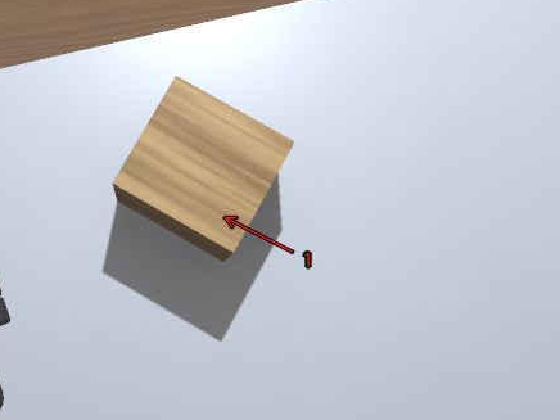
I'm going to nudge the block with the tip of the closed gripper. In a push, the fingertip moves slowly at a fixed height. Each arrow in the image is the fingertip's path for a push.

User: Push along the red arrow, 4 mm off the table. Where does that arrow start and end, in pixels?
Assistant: From [292, 251] to [225, 217]

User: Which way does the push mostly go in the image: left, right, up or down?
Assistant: left

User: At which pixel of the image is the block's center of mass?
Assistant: [200, 173]

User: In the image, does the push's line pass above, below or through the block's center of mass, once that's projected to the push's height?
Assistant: Below it

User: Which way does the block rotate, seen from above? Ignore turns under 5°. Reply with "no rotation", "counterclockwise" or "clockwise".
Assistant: clockwise
